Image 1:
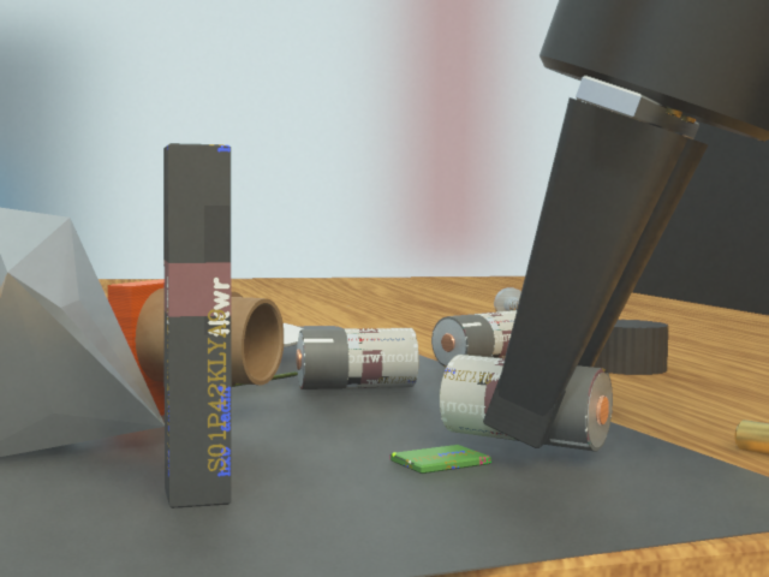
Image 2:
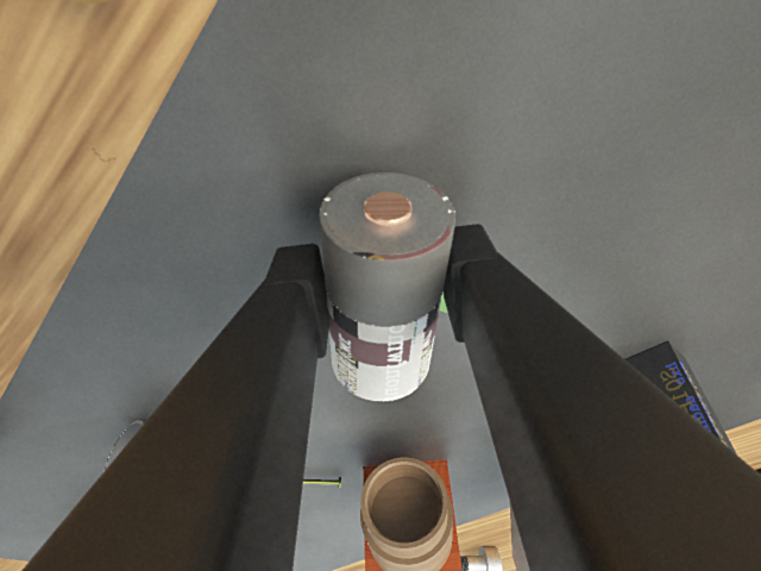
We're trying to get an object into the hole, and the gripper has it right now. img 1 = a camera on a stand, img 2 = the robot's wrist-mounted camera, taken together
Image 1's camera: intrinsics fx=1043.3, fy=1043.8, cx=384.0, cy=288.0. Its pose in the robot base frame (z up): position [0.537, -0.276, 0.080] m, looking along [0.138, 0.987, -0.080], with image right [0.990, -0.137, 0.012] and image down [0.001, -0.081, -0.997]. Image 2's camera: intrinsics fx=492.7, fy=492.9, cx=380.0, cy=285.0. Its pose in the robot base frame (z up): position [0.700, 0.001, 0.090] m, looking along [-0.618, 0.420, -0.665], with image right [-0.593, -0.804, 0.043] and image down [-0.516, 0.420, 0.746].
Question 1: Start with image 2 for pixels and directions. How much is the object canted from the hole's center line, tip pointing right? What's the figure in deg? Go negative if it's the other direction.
-7

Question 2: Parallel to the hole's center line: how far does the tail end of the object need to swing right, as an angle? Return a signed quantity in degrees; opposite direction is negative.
-7

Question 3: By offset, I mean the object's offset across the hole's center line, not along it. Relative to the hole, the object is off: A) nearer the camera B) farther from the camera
B

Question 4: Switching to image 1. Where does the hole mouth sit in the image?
[263, 341]

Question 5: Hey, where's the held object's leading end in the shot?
[456, 393]

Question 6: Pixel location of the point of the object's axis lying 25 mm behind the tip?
[525, 401]

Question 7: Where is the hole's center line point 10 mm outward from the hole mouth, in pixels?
[288, 343]

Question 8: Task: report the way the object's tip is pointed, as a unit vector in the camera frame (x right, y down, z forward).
[-0.87, -0.05, 0.50]

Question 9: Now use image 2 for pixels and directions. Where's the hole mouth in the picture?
[403, 500]

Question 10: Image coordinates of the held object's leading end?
[380, 357]

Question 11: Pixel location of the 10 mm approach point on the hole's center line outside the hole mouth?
[402, 490]

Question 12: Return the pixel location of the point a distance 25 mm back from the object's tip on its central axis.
[383, 296]

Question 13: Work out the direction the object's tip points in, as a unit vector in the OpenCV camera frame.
[-0.03, 0.67, 0.74]

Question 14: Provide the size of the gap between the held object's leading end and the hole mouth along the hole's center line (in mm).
73.5

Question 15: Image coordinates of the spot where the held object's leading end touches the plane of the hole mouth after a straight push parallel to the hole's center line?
[399, 464]

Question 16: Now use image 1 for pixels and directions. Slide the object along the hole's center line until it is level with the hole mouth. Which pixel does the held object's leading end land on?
[264, 376]
